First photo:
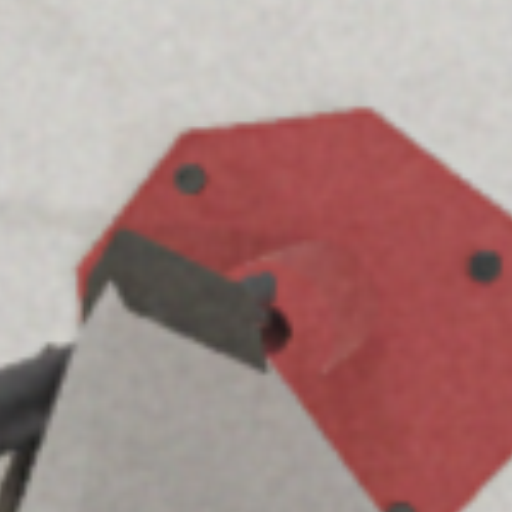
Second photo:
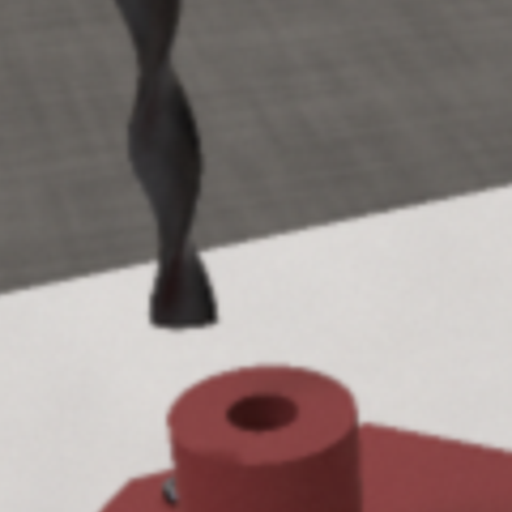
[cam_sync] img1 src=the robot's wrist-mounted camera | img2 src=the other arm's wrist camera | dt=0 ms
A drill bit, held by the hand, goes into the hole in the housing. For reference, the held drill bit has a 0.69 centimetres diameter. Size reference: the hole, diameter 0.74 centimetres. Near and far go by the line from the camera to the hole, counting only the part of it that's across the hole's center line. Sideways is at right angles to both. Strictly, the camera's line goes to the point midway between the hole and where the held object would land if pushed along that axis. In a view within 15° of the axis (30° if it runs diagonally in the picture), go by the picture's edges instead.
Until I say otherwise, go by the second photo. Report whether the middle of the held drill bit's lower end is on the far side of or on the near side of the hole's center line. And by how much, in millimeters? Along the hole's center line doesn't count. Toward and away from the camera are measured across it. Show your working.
The second photo: leading end at (184, 322), hole at (262, 412)
The first photo: leading end at (264, 297), hole at (264, 330)
Let g be the gap along the axis, d the offset away from the second photo's camera, and s the offset to the right in the second photo
s ≈ -6.8 mm
In the second photo it looks 9.4 mm out along the axis: 0.86 g + 0.51 d + 0.01 s = 9.4
In the first photo it looks -2.0 mm out along the axis: 0.37 g - 0.71 d + 0.6 s = -2.0
Solving: g = 9.7 mm, d = 2.1 mm
=> far side, 2.1 mm
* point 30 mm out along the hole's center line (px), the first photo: (175, 378)
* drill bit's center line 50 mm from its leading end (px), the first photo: (74, 381)
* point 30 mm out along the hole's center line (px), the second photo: (236, 129)
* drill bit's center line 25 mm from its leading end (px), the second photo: (155, 76)
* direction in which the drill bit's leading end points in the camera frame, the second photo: [0.02, 0.78, 0.63]
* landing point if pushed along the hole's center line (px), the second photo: (194, 407)
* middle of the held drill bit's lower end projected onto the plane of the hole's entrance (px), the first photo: (288, 285)
